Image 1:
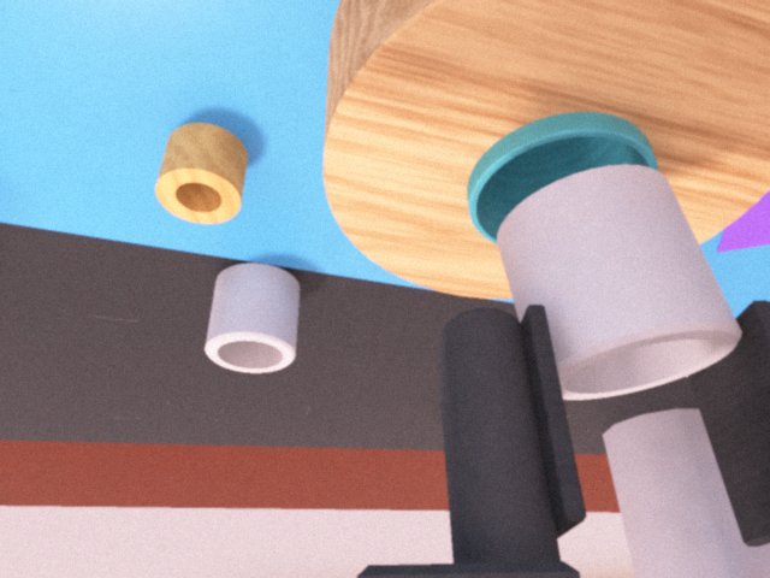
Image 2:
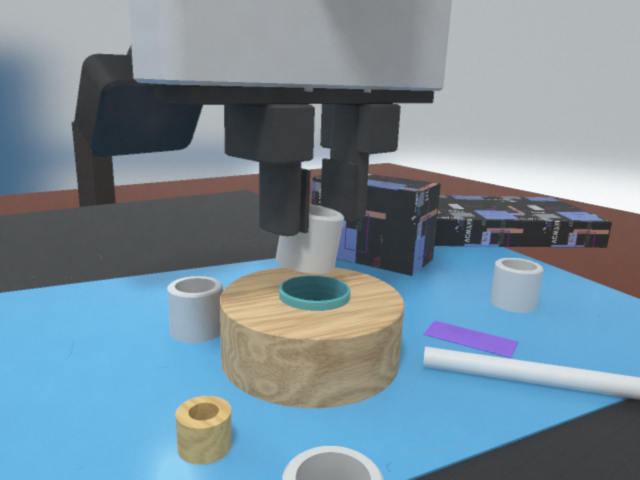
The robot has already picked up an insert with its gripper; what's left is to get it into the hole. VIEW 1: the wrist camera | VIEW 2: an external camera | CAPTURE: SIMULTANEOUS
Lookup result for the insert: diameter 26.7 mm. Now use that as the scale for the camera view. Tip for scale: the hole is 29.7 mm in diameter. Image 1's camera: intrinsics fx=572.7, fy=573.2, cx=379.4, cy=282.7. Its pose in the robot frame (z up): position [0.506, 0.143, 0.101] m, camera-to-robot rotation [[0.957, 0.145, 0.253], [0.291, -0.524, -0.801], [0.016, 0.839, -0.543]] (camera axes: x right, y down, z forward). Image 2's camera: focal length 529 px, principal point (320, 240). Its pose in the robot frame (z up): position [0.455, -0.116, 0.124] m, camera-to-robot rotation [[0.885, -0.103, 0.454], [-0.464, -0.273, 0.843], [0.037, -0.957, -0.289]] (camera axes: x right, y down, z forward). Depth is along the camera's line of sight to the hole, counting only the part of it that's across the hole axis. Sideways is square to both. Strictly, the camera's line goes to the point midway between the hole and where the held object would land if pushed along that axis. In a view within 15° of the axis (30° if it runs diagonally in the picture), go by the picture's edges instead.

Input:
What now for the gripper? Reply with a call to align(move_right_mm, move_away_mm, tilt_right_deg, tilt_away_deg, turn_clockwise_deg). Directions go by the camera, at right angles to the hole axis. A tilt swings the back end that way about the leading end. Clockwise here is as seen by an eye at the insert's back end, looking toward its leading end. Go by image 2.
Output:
align(4.8, -4.3, -8, -2, 0)
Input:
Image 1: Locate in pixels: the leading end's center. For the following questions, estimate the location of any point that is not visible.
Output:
(581, 221)
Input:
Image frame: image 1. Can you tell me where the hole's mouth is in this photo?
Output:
(561, 200)
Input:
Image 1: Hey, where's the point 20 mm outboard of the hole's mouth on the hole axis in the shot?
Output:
(585, 297)
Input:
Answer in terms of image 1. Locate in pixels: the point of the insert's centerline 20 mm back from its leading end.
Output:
(625, 338)
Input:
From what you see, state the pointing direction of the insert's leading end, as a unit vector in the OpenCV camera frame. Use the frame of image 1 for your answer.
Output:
[-0.14, -0.87, 0.47]
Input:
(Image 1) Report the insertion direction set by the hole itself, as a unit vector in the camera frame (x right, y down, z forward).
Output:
[-0.02, -0.84, 0.54]
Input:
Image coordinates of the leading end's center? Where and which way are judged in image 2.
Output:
(304, 263)
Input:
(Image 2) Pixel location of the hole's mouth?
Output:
(314, 287)
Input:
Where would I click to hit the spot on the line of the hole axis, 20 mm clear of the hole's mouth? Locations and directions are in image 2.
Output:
(316, 245)
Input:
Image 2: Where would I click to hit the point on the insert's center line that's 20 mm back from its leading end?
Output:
(312, 220)
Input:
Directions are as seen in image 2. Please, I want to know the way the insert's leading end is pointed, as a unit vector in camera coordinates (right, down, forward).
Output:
[-0.18, 0.95, 0.25]
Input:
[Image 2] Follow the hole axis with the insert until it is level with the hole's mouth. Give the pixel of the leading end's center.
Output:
(304, 283)
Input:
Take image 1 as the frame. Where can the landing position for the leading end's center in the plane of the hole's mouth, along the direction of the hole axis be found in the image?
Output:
(568, 174)
